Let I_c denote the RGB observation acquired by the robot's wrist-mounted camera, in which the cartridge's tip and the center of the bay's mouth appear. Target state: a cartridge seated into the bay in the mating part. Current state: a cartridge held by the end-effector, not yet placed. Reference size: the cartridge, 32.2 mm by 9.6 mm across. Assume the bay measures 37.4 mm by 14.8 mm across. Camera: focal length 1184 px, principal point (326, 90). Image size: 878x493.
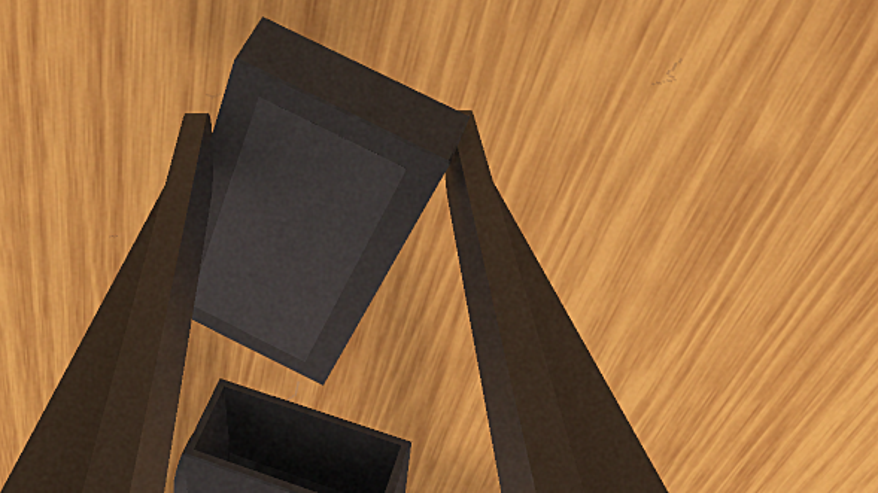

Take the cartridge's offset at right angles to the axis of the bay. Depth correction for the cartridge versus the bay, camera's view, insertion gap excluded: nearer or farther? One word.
nearer
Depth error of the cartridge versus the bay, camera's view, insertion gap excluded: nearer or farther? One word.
farther
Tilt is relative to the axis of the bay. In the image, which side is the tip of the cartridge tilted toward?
Left
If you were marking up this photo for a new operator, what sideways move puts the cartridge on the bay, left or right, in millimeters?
Right, 7.7 mm
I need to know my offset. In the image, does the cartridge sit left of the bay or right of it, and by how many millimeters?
Left of it, 7.7 mm
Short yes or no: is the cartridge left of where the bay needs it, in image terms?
Yes
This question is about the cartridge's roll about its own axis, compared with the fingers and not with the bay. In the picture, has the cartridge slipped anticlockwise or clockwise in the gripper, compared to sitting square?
clockwise
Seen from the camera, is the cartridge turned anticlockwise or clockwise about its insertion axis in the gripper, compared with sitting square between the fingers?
Clockwise
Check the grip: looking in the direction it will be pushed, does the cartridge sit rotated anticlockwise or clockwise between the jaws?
It sits rotated clockwise between the jaws.
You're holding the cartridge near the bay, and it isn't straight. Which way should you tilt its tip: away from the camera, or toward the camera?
toward
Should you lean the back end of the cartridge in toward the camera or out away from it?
away
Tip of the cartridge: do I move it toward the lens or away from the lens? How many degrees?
Toward the lens, 6.6°
